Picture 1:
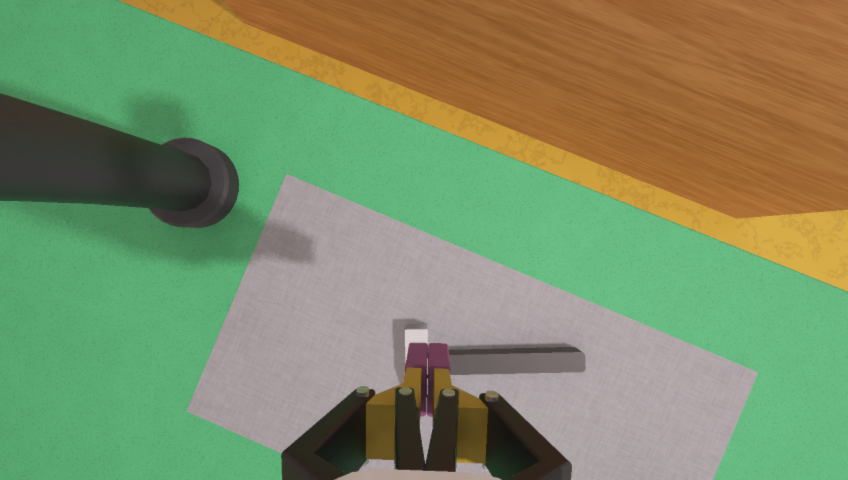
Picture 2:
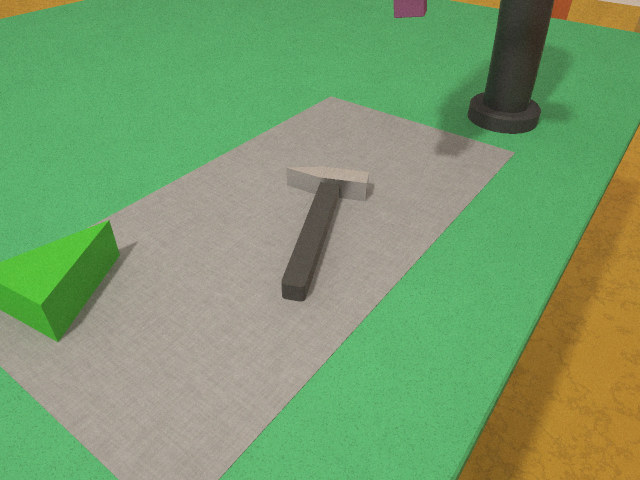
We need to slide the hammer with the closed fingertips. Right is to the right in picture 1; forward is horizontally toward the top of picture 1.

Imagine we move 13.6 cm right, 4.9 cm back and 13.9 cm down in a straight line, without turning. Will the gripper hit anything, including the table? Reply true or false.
false
